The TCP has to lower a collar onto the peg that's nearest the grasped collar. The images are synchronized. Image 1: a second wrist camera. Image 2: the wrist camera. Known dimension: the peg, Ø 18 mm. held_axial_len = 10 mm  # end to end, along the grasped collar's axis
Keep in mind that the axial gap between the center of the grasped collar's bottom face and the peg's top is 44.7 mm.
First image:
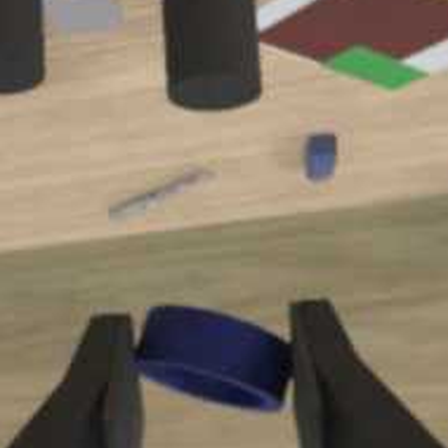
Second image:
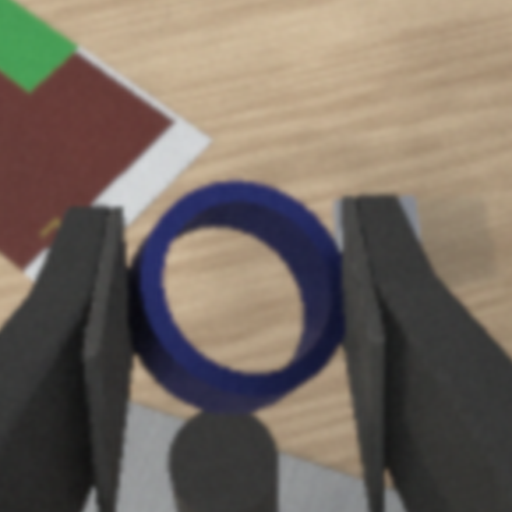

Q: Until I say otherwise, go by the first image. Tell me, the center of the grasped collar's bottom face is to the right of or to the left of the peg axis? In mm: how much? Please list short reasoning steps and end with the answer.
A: Leading end at (222, 334), peg at (215, 93)
Gap along the axis ≈ 44.7 mm
Pushed straight on, it lands at (206, 105)
Its miss has a component of 9.2 px left
Scale that way ≈ 5.26 px/mm
Offset = 9.2 / 5.26 = 1.7 mm
So: left, 1.7 mm
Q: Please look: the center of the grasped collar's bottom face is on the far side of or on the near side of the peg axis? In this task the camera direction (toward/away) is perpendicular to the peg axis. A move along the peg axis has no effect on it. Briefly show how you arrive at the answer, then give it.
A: The first image: leading end at (222, 334), peg at (215, 93)
The second image: leading end at (224, 308), peg at (223, 459)
Let g be the gap along the axis, d the offset away from the first image's camera, and s the offset to the right in the first image
s ≈ -1.7 mm
In the first image it looks 43.2 mm out along the axis: 0.92 g + 0.39 d = 43.2
In the second image it looks 19.5 mm out along the axis: 0.33 g + 0.94 d + 0.08 s = 19.5
Solving: g = 44.8 mm, d = 5.2 mm
So: far side
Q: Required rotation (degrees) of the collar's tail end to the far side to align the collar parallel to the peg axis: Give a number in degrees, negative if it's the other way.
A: 8
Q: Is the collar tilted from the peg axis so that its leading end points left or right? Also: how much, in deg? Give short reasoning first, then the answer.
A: Leading end at (222, 334)
10 mm back along its center line: (207, 385)
If it were straight, that would be at (225, 388)
The difference has a component of 18.5 px left
At about 5.48 px/mm, that's 18.5 / 5.48 = 3.4 mm
Its tail end leans asin(3.4 / 10) = 20° that way, so its leading end points right
So: right, 20°
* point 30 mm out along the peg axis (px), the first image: (225, 250)
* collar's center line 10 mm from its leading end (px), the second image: (248, 285)
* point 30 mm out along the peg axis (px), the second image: (216, 387)
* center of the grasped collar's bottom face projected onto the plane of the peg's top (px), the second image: (233, 427)
